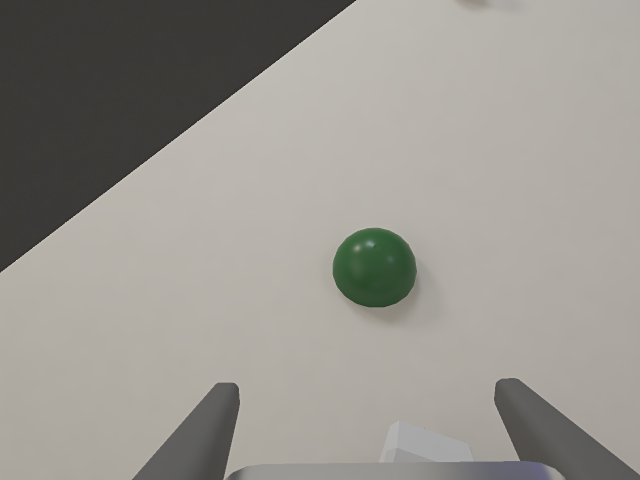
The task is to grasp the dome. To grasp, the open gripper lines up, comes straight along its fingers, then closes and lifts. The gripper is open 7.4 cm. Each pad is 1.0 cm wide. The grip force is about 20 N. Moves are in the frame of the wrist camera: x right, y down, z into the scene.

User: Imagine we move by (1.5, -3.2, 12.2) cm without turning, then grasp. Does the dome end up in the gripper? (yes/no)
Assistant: yes
